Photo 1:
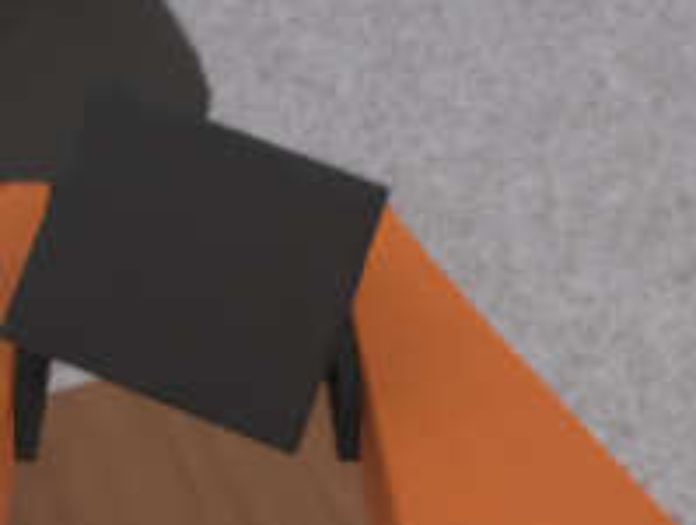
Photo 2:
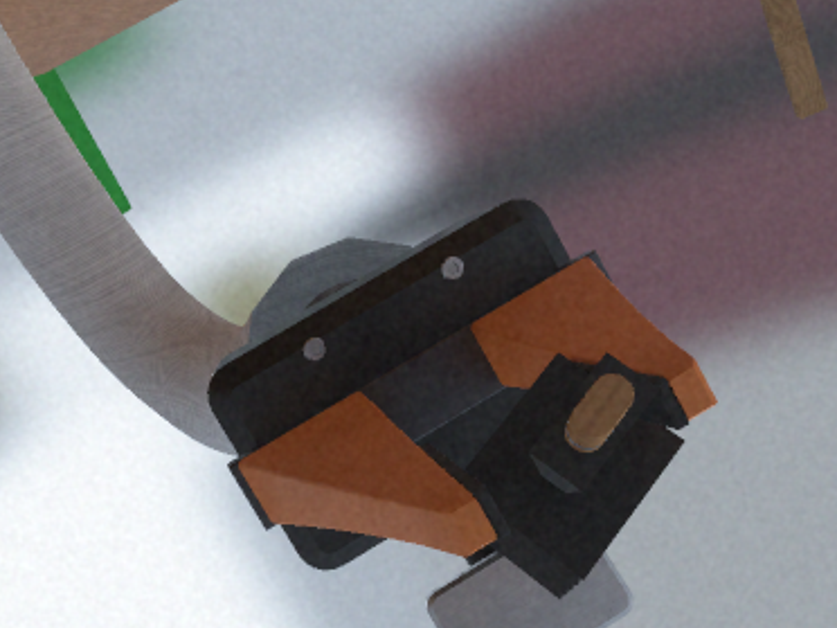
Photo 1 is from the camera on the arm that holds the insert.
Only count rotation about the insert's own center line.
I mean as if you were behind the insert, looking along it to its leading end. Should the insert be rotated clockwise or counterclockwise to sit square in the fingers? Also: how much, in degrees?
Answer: Counterclockwise, 21°
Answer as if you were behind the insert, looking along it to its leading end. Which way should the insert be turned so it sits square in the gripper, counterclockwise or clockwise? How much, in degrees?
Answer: Counterclockwise, 21°
